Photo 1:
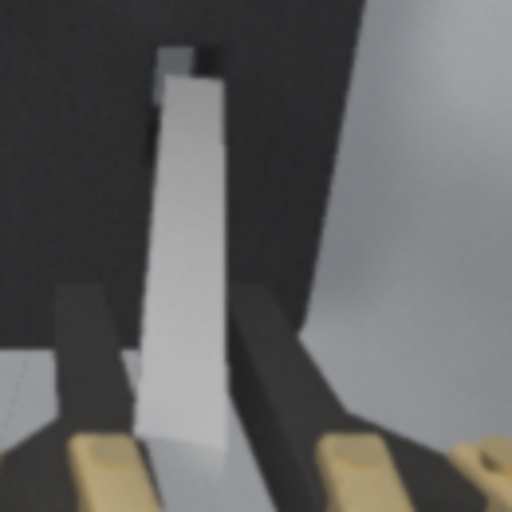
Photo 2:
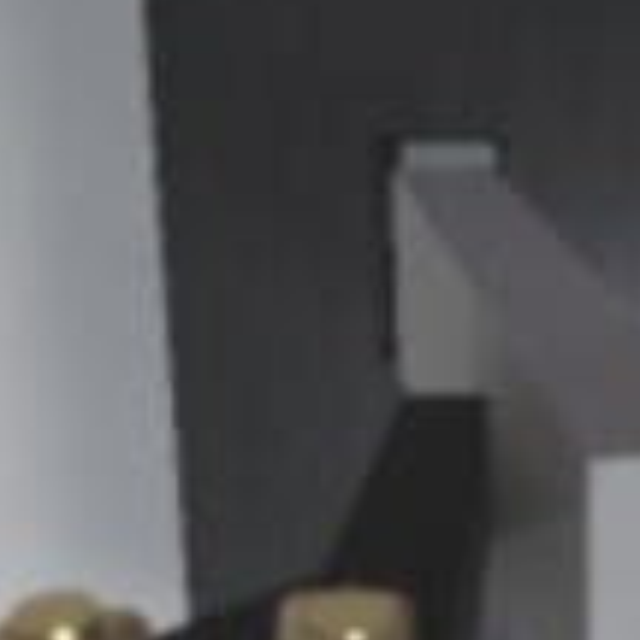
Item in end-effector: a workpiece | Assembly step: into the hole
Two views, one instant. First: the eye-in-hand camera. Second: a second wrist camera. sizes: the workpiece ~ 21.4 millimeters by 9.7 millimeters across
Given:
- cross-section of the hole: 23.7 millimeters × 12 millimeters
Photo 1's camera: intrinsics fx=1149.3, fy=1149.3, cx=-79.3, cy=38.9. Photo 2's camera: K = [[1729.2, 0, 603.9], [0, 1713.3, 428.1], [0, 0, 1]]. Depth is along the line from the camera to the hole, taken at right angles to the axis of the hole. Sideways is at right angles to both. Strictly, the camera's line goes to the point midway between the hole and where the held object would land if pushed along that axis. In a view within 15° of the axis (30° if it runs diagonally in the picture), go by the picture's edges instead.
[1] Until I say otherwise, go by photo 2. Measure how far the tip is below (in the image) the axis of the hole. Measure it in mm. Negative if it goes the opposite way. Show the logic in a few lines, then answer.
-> Tip at (443, 269), hole at (438, 254)
Gap along the axis ≈ 8.2 mm
Pushed straight in, it lands at (450, 251)
Its miss has a component of 2.5 px up in the image
Scale that way ≈ 9.08 px/mm
Offset = 2.5 / 9.08 = 0.3 mm
So: -0.3

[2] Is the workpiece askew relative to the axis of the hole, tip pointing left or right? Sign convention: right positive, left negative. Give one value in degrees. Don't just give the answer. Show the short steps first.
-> Tip at (443, 269)
50 mm back along its center line: (539, 420)
If it were straight, that would be at (387, 421)
The difference has a component of 150.6 px right
At about 13.24 px/mm, that's 150.6 / 13.24 = 11.4 mm
Its back end leans asin(11.4 / 50) = 13° that way, so its tip points left
So: -13

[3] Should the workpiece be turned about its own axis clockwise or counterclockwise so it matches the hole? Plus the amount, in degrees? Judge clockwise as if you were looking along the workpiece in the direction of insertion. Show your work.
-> Across its tip, its midline runs from (396, 271) to (490, 266)
Matched to the hole, that would run from (396, 271) to (490, 267)
So it's rolled about 0°
So: 0°
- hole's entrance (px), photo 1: (186, 107)
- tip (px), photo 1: (188, 131)
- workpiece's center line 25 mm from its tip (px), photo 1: (184, 206)
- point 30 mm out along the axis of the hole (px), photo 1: (224, 197)
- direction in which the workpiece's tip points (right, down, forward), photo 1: [0.23, -0.41, 0.88]
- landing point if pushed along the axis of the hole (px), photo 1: (179, 109)

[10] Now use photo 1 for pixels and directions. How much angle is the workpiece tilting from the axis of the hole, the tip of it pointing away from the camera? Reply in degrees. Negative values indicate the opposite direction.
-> 6

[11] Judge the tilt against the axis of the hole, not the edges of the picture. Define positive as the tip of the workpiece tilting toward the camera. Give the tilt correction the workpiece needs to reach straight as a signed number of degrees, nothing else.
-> 6

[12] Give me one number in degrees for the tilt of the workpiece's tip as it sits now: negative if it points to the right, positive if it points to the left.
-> -12°
